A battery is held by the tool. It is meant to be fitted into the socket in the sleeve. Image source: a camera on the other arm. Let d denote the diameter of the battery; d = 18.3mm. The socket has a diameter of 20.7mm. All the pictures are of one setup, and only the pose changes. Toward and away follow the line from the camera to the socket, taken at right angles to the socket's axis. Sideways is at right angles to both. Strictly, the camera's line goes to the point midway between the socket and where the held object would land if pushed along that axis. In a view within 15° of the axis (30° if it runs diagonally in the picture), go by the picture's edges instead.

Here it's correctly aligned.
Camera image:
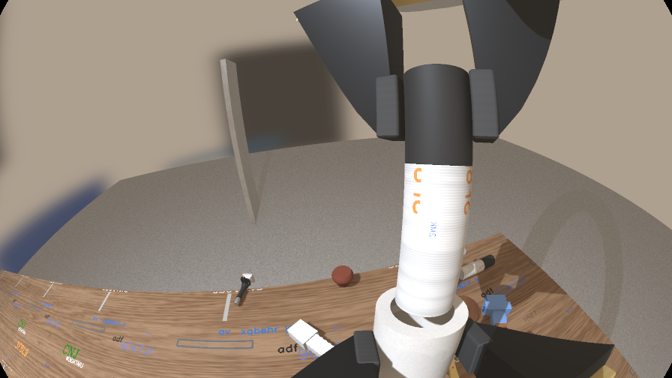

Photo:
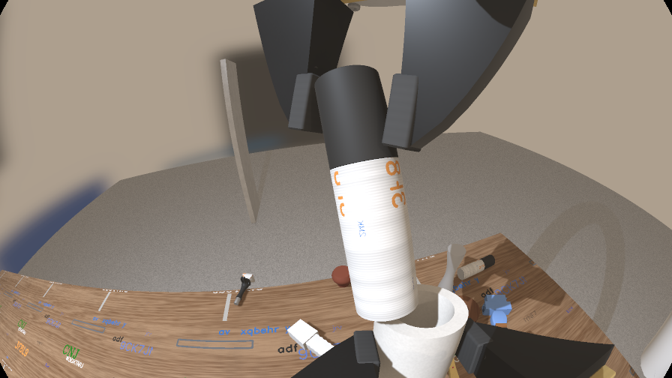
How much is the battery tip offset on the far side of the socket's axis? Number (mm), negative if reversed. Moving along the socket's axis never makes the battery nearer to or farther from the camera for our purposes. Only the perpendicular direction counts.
-5.3
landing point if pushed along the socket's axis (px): [386, 313]
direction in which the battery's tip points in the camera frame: [0.18, 0.98, 0.01]
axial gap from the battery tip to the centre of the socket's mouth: 3.2 mm

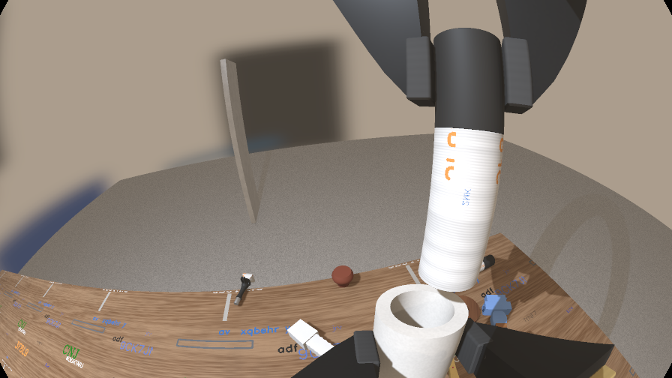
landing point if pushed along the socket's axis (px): [440, 306]
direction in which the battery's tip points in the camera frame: [-0.02, 0.97, 0.23]
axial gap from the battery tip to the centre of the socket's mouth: 11.6 mm

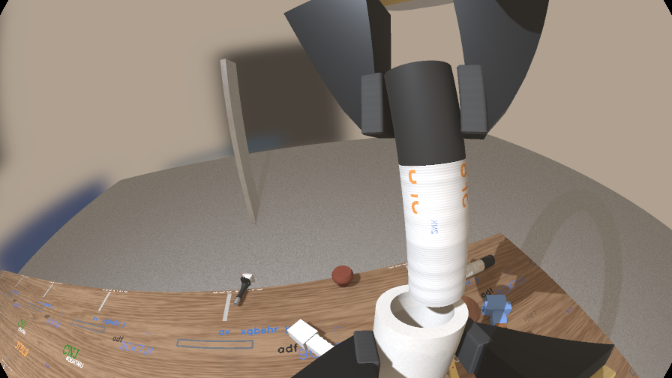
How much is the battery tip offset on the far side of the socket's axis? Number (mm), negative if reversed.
4.9
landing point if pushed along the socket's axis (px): [434, 300]
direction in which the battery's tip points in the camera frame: [0.16, 0.97, 0.18]
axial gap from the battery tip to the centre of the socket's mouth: 4.2 mm

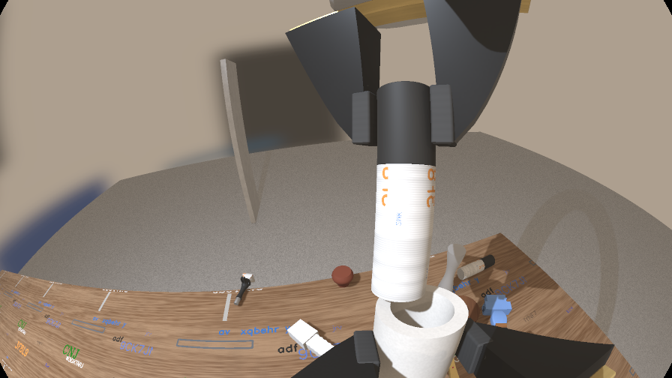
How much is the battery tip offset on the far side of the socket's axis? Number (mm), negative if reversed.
5.9
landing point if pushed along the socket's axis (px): [397, 294]
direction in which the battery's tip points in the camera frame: [-0.02, 1.00, 0.04]
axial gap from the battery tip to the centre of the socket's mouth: 1.8 mm

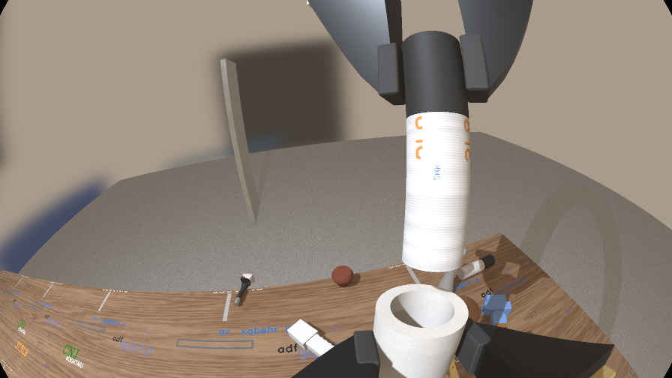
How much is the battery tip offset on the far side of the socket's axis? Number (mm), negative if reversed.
2.2
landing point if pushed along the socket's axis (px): [424, 303]
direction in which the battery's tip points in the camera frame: [-0.01, 1.00, 0.07]
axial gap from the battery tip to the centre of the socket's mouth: 15.3 mm

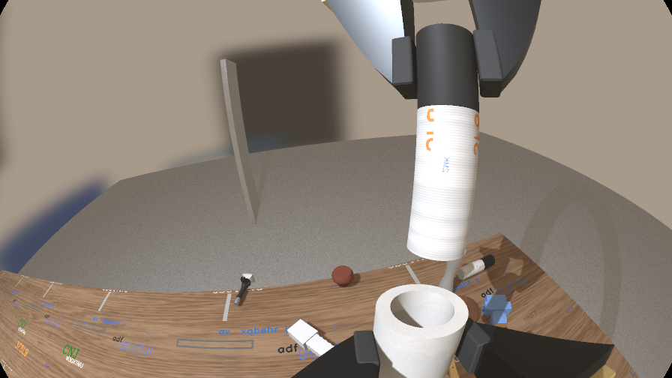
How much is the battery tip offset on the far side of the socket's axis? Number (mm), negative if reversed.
5.8
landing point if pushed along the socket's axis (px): [427, 297]
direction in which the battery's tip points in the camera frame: [-0.04, 0.99, 0.15]
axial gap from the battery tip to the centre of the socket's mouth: 17.7 mm

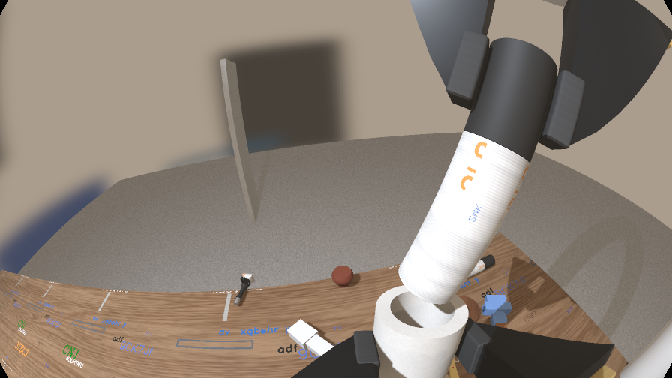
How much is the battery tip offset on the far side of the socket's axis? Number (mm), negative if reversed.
-2.1
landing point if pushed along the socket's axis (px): [421, 310]
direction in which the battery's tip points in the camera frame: [-0.30, 0.89, 0.35]
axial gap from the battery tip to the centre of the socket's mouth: 10.5 mm
